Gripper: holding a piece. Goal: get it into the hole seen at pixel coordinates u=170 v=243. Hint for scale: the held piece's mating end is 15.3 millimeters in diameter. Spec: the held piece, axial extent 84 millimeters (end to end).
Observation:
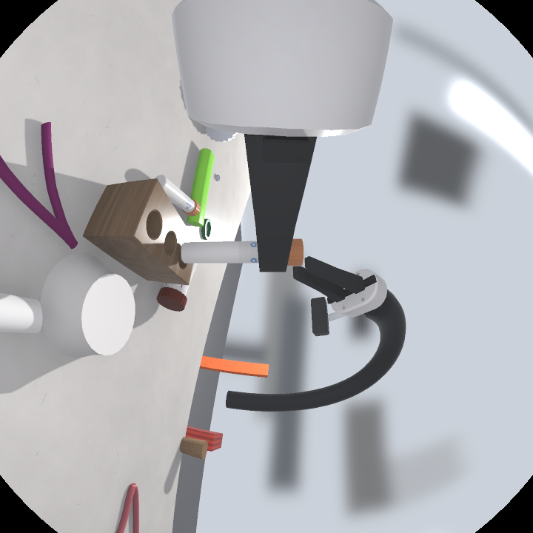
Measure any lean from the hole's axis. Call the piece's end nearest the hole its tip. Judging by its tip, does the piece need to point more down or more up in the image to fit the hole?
up

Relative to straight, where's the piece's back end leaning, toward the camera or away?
It's leaning away from the camera.

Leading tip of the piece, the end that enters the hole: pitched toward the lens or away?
Toward the lens

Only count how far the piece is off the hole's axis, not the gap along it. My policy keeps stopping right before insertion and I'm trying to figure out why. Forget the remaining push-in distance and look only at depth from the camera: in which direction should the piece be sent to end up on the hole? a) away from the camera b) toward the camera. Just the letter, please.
b

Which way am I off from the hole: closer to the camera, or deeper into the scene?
Deeper into the scene.

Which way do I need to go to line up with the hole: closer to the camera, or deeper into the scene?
Closer to the camera.

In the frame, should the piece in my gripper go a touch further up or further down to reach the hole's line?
up
